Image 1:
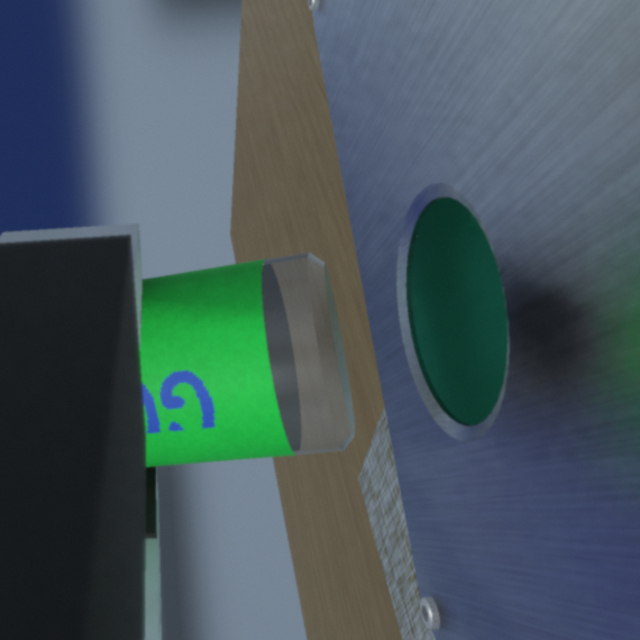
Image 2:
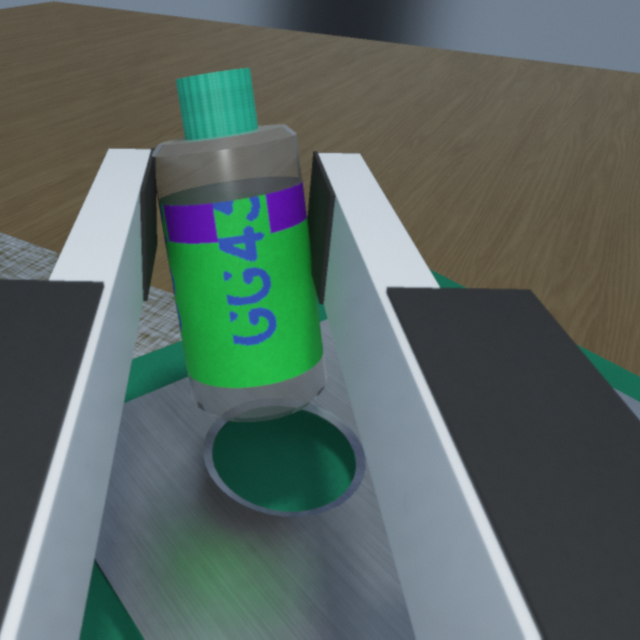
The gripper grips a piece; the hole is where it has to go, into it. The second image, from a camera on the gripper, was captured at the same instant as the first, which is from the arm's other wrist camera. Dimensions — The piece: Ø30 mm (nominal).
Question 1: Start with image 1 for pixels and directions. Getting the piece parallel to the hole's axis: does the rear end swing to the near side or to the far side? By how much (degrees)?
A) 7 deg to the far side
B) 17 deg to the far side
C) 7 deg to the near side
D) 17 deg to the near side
D

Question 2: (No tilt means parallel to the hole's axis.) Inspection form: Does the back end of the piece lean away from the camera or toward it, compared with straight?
The back end leans 17° away from the camera.

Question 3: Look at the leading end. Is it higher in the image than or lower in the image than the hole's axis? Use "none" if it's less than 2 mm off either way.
lower

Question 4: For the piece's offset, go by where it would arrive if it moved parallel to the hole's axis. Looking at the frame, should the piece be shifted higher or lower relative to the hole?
Higher

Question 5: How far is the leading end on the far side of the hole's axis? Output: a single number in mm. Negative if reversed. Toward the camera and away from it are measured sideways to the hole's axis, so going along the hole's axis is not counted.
5

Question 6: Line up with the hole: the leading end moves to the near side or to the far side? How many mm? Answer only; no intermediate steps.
near side, 5 mm

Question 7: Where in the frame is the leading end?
[339, 347]

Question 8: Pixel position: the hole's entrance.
[442, 310]

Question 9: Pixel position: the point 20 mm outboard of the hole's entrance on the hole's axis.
[304, 319]

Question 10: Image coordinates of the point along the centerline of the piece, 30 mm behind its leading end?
[152, 370]

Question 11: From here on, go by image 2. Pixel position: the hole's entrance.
[283, 451]

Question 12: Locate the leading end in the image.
[259, 393]

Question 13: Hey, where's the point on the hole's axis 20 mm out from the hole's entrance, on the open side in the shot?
[290, 381]

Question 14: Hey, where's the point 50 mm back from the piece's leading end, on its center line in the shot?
[227, 170]

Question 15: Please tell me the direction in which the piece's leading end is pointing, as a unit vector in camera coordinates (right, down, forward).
[0.15, 0.96, 0.22]

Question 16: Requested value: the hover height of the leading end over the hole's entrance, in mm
14 mm

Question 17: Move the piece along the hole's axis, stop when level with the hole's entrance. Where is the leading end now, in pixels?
[256, 440]

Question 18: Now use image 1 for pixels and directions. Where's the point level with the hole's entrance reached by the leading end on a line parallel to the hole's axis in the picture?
[432, 341]
